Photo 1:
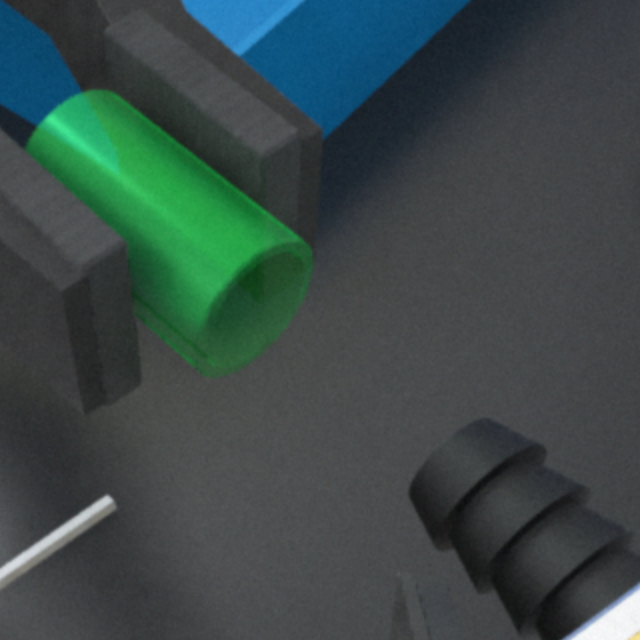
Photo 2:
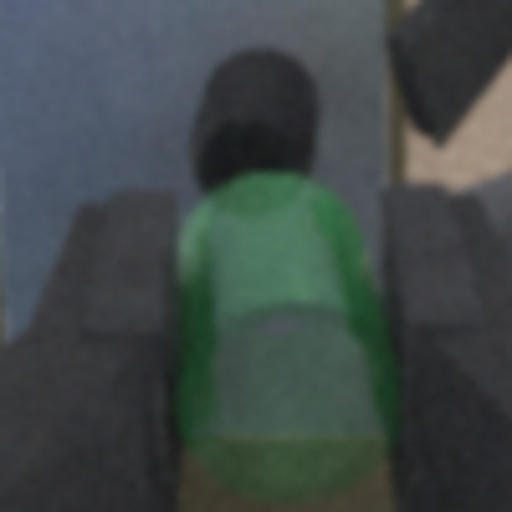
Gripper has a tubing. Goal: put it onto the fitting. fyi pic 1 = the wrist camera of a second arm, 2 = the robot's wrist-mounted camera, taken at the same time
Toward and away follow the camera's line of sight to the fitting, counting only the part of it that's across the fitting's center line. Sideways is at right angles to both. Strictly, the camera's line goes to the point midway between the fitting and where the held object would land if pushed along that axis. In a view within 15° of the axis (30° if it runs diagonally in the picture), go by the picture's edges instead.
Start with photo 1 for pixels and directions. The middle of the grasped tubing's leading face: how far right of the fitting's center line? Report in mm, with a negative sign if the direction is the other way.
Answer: -4

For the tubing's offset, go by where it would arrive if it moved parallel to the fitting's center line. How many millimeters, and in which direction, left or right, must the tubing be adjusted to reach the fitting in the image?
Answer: 4 mm, right

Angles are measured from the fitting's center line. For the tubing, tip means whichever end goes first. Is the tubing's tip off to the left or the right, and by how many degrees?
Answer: The right, 5°

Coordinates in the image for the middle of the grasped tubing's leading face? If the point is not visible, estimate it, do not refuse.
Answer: (255, 311)

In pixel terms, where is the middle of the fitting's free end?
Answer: (451, 460)

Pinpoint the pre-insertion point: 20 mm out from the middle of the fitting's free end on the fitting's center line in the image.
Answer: (338, 348)

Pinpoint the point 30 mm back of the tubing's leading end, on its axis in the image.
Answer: (96, 179)

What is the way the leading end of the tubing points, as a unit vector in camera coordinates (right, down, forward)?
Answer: [0.67, 0.65, -0.37]

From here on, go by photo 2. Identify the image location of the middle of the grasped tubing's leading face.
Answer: (271, 261)

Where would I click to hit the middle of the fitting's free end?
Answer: (248, 169)

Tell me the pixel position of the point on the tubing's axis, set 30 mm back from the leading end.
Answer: (288, 382)

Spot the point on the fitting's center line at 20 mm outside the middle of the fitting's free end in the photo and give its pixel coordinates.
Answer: (236, 227)

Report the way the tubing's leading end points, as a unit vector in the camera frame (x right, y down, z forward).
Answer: [-0.04, -0.26, 0.97]

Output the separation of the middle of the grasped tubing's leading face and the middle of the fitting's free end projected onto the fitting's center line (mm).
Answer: 30 mm

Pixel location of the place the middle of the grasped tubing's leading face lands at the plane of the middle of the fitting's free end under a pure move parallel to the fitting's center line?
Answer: (284, 169)

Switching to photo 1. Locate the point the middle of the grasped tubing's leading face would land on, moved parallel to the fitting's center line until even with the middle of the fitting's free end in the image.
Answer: (421, 480)
